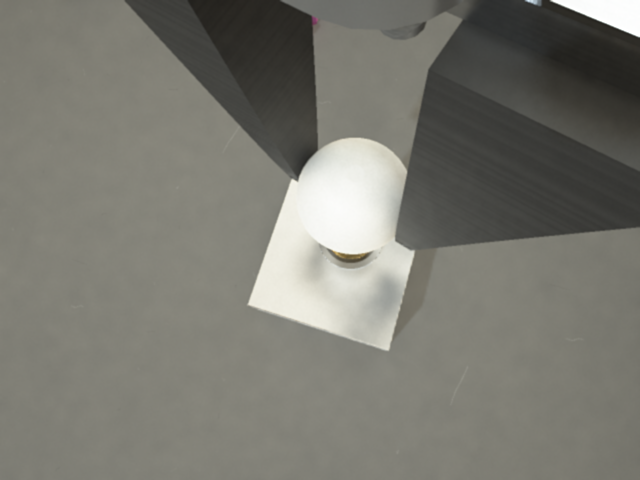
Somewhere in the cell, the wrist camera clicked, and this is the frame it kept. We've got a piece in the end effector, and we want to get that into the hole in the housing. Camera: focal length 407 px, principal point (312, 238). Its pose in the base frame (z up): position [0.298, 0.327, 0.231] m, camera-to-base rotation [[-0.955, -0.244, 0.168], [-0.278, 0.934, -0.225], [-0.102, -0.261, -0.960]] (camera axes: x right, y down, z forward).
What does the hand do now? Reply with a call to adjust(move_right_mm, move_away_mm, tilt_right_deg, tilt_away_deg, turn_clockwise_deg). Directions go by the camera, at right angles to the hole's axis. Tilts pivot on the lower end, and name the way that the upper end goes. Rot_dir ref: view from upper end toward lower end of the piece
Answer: adjust(0.0, 0.0, -2, 1, 0)
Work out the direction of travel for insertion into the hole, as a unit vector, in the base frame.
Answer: [0.00, 0.00, -1.00]
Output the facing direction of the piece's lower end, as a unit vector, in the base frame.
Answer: [0.03, 0.00, -1.00]
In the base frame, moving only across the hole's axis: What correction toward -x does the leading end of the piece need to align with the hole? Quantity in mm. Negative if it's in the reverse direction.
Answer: 0.0
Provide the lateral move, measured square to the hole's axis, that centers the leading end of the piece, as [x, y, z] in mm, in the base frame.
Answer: [0.0, 0.0, 0.0]
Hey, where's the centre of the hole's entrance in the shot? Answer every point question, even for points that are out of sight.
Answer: (350, 237)
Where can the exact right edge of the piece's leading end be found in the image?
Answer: (374, 233)
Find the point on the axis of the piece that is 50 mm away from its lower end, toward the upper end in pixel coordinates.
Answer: (353, 199)
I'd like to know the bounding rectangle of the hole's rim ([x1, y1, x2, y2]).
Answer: [324, 212, 377, 263]
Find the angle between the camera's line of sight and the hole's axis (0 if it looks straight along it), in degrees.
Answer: 15°
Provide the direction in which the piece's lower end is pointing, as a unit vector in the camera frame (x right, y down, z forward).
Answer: [0.07, 0.25, 0.96]
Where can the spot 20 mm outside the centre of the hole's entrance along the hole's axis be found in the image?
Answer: (350, 225)
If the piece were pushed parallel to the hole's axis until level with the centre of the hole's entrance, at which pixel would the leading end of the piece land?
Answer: (350, 237)
